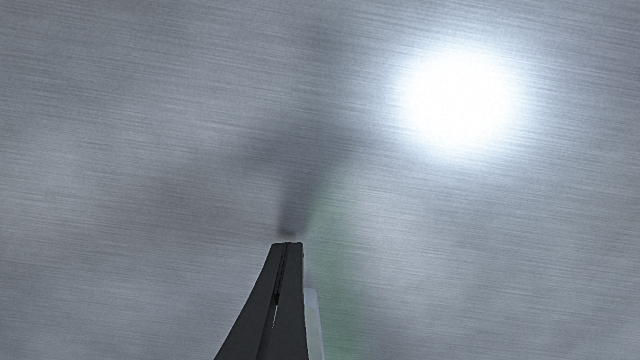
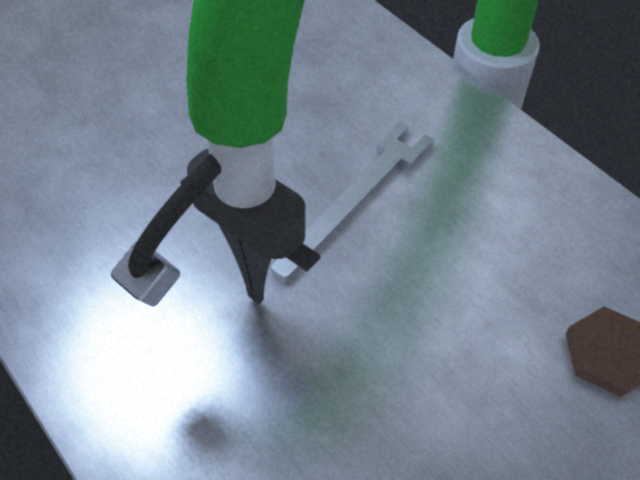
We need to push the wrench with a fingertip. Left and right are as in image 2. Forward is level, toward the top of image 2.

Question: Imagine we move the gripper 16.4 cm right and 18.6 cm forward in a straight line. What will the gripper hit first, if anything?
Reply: The wrench
